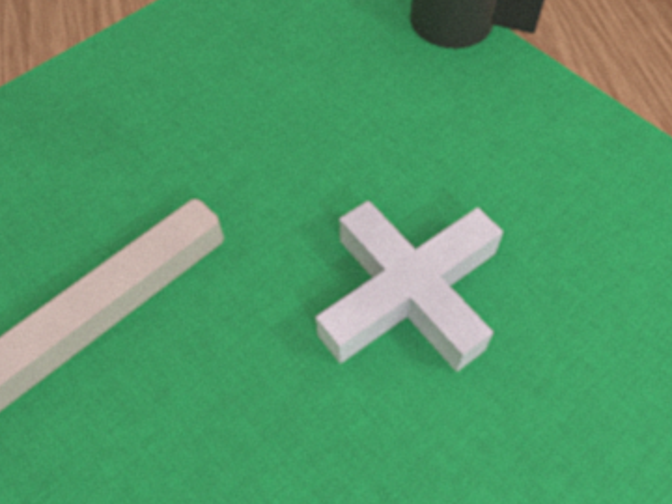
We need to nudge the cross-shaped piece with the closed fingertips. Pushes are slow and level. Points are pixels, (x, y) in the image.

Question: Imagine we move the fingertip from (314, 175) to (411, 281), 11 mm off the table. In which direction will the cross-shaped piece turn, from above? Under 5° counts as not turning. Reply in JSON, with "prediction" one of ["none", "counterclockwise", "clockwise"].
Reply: {"prediction": "none"}
